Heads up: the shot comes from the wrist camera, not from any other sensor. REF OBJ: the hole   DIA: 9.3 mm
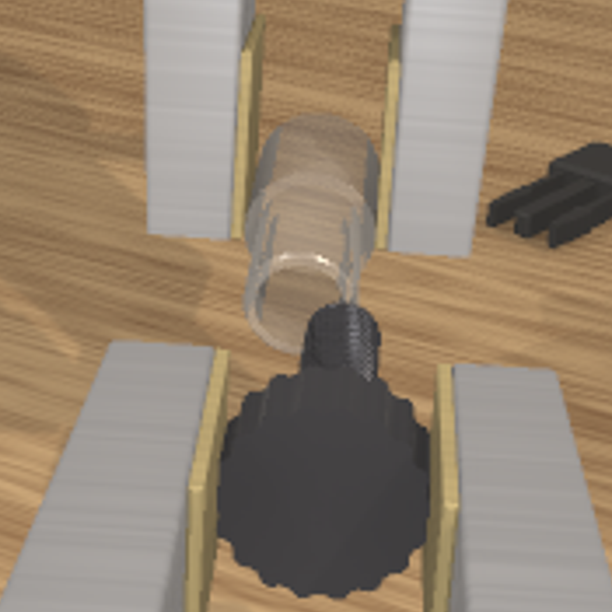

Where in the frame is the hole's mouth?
[299, 306]
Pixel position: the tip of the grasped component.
[343, 334]
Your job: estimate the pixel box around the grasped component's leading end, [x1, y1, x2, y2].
[306, 300, 380, 367]
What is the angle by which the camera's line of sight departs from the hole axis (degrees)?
27
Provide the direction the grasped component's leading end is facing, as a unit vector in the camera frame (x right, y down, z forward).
[0.04, -0.32, 0.95]
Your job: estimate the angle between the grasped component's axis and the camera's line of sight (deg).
27
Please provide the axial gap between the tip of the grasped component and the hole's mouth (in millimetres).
1.2
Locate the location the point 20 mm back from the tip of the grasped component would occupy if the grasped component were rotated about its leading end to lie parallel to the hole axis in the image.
[334, 438]
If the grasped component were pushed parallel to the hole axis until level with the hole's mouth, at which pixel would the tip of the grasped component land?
[343, 328]
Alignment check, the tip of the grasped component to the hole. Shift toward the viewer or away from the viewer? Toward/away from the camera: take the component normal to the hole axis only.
toward
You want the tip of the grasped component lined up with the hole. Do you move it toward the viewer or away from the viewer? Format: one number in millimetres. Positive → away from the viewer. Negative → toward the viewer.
-2.1
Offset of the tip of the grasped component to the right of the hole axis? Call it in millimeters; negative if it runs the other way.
4.8
